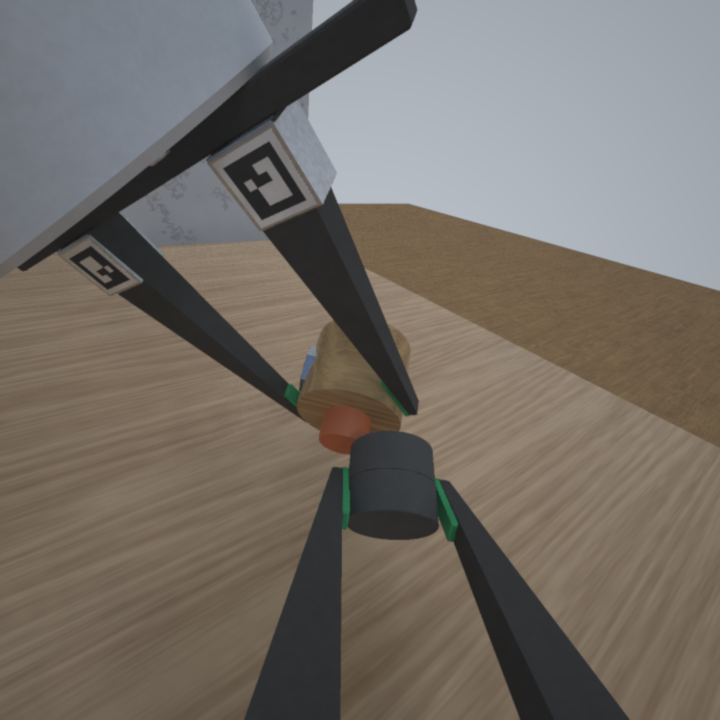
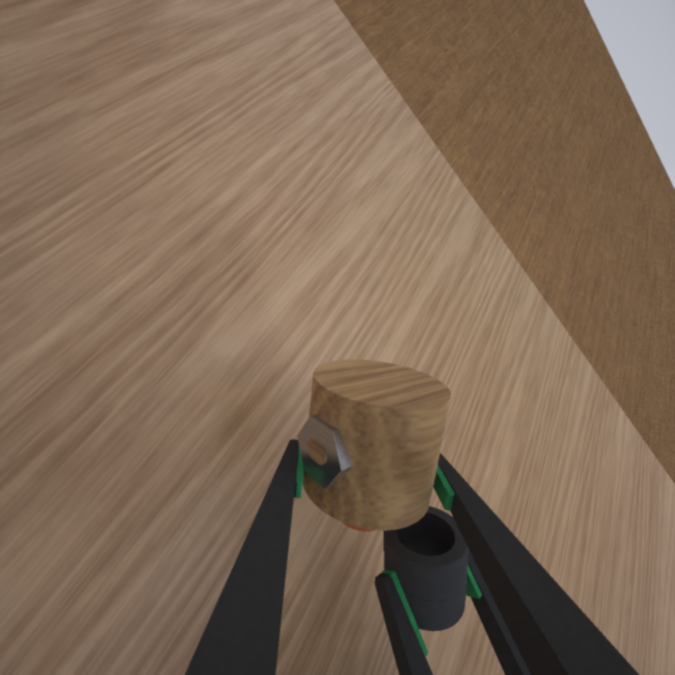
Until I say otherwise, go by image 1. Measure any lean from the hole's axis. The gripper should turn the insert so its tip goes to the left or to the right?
So the tip goes to the right.

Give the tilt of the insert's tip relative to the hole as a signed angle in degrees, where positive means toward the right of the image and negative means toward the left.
-8°

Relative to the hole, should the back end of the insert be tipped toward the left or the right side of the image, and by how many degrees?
Toward the left side, 8 degrees

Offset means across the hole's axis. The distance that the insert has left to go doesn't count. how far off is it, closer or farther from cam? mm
farther, 12 mm

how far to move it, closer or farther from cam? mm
closer, 12 mm

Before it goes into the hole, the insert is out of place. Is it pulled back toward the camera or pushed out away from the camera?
Pushed out

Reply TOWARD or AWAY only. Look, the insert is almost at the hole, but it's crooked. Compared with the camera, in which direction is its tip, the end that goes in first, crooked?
AWAY

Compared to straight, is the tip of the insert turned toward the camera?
No

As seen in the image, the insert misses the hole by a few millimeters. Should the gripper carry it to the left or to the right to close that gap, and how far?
To the right, 17 mm
